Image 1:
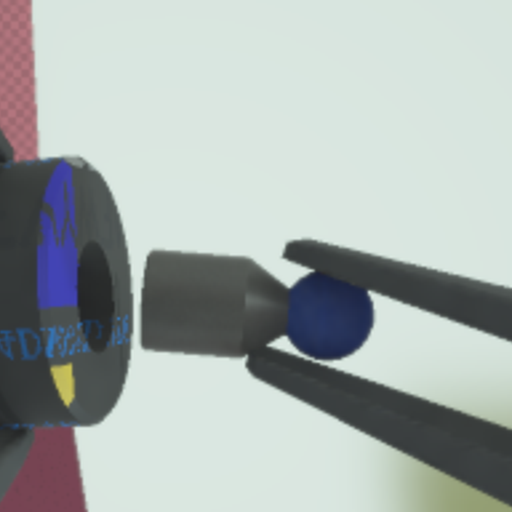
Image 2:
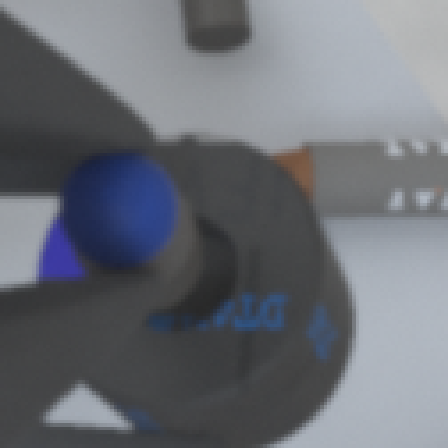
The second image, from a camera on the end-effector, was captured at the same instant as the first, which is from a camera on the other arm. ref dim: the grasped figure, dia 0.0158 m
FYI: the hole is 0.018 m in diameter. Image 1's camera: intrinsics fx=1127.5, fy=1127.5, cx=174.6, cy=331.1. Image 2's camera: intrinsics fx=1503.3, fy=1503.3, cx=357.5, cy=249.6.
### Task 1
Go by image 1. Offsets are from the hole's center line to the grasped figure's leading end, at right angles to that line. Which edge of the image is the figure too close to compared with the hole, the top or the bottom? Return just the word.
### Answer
bottom
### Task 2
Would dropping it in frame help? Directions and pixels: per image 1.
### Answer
No
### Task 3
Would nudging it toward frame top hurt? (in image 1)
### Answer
No
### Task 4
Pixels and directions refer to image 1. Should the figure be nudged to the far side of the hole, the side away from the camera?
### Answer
Yes
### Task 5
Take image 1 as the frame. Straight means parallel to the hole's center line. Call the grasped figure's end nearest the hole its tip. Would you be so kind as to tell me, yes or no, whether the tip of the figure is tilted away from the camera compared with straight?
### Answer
No
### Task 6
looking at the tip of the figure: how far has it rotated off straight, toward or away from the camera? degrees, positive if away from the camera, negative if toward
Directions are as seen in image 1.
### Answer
-11°
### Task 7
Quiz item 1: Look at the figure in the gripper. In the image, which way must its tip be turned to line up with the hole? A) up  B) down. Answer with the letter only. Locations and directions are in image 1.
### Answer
B
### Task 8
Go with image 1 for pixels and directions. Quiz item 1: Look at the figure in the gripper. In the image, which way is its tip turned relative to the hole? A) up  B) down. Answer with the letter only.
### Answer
A
